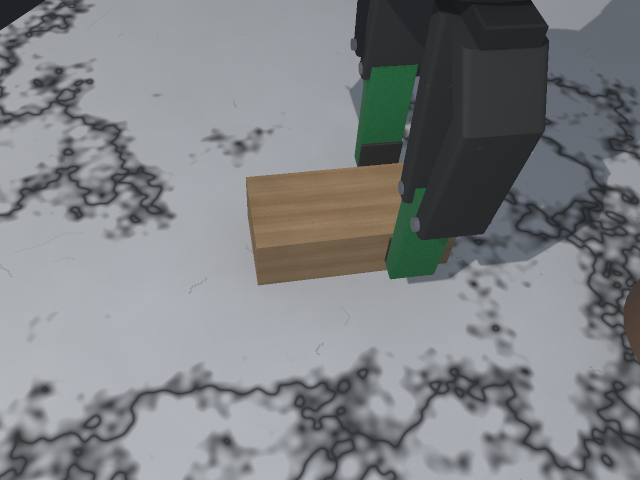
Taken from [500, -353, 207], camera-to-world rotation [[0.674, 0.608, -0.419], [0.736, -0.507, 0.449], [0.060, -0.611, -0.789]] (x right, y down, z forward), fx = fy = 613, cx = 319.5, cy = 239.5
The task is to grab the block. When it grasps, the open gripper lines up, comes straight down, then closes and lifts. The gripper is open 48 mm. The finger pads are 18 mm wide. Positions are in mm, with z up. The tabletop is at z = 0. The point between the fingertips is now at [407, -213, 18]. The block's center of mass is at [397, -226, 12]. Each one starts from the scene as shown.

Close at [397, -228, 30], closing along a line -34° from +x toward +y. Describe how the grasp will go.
The fingers miss it, and close on air.

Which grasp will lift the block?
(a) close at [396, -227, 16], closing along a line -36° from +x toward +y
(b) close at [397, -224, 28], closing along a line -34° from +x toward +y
(a)

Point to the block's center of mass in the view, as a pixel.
[348, 220]
